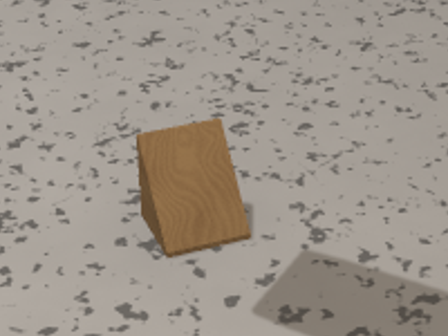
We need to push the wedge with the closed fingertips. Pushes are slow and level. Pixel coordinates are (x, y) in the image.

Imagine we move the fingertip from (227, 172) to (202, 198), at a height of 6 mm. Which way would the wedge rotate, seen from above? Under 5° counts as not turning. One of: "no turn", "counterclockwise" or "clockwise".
clockwise
